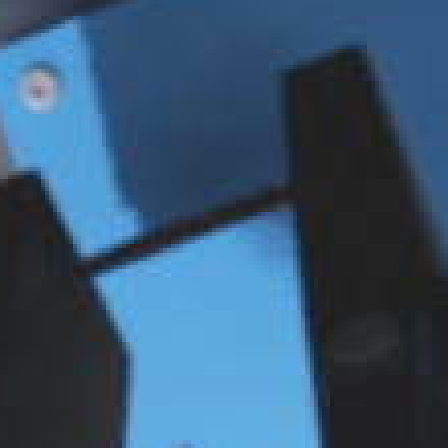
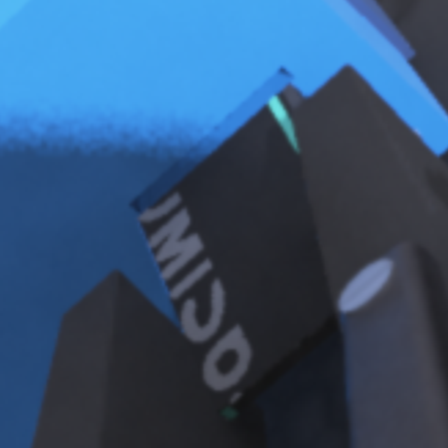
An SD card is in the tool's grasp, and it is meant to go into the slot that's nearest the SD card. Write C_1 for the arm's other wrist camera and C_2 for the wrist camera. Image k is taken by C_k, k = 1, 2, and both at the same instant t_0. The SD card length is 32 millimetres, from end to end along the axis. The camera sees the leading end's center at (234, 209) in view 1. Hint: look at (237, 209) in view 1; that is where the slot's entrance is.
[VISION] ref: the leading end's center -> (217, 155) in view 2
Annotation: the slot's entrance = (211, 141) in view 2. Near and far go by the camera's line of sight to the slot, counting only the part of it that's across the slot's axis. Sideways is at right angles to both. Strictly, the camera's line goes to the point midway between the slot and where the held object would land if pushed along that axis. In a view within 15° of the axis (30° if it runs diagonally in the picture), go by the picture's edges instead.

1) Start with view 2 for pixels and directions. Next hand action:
It's lined up and straight, so guide it straight in.
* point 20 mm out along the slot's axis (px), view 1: (208, 222)
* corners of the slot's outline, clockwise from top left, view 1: (128, 238), (339, 158), (348, 180), (136, 259)
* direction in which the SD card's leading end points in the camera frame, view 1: [0.16, -0.04, 0.99]
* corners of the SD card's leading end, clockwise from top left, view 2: (136, 218), (289, 81), (300, 90), (147, 226)
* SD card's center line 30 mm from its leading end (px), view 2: (306, 328)
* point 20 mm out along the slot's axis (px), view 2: (266, 248)
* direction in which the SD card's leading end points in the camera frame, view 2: [-0.28, -0.52, 0.81]
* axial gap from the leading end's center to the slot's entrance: 2.5 mm
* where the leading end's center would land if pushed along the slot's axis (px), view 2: (211, 142)
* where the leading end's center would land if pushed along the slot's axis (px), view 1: (237, 208)
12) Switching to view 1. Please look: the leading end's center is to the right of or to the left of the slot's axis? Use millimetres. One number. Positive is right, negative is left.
0.0
